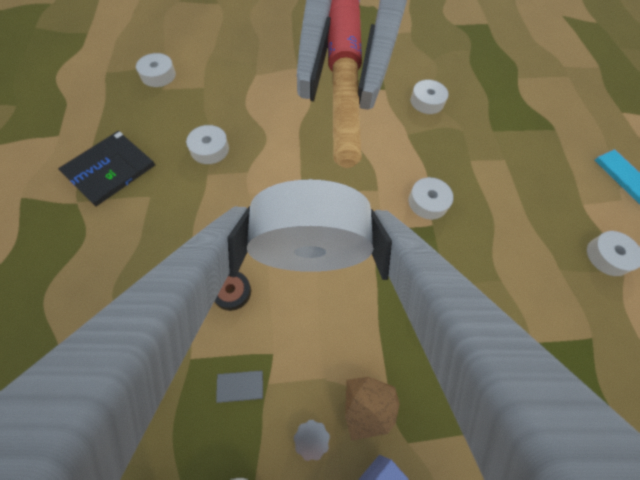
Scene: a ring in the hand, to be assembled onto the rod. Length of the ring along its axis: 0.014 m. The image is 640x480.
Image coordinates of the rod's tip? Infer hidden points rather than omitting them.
x=347, y=163

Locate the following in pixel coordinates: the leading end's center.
x=310, y=211

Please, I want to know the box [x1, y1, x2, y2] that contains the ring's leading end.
[250, 179, 370, 235]

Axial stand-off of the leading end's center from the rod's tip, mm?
17.6 mm

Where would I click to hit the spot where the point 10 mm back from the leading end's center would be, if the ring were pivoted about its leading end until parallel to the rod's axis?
x=310, y=241

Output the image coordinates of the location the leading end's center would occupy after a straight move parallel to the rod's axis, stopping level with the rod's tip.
x=311, y=162

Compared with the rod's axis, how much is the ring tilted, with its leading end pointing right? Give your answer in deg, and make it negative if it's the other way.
-0.7

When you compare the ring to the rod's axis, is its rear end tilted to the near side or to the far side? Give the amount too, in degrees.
2.2° to the near side

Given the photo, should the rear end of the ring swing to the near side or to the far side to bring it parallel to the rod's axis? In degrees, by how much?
2.2° to the far side
